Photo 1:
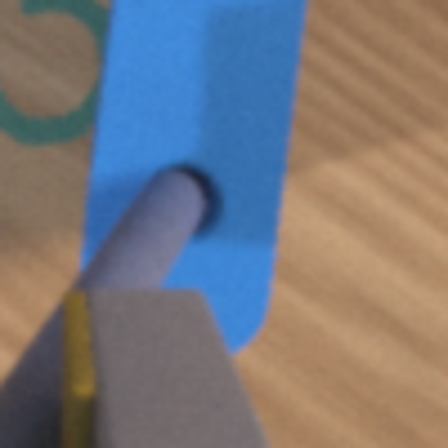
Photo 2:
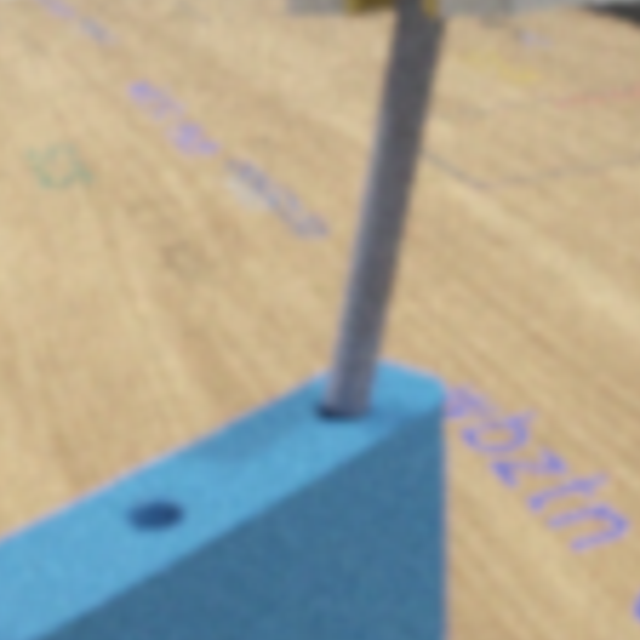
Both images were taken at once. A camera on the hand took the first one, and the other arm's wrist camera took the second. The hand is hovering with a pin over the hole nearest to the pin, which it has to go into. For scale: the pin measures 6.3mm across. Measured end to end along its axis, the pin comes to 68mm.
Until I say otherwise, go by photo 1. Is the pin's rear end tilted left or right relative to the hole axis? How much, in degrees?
12.3 deg left

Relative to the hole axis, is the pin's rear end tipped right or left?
left

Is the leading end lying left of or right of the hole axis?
left

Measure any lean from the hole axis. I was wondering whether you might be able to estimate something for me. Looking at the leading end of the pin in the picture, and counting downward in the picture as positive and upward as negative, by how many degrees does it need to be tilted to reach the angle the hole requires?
+3.3°

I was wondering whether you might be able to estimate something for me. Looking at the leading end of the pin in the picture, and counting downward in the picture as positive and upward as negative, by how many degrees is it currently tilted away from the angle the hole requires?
-3.3°
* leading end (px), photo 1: [171, 202]
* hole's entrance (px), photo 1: [182, 203]
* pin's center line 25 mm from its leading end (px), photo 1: [115, 288]
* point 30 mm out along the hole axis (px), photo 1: [192, 292]
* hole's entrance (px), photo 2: [343, 409]
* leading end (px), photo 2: [347, 400]
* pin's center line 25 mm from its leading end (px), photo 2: [380, 230]
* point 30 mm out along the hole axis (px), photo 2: [331, 195]
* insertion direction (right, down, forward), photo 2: [0.05, 0.94, 0.33]
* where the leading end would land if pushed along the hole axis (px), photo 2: [348, 412]
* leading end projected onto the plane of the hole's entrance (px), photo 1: [171, 198]
